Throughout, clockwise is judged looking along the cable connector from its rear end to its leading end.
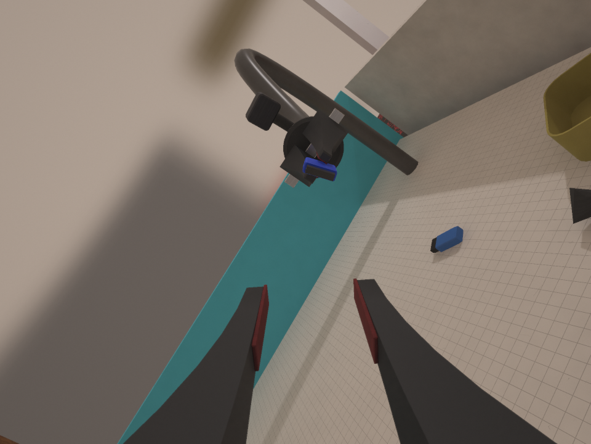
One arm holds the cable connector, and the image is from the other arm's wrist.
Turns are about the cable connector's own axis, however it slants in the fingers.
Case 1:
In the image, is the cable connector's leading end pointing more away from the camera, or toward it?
Toward

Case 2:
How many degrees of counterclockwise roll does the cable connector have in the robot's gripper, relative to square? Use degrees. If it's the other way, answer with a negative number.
-18
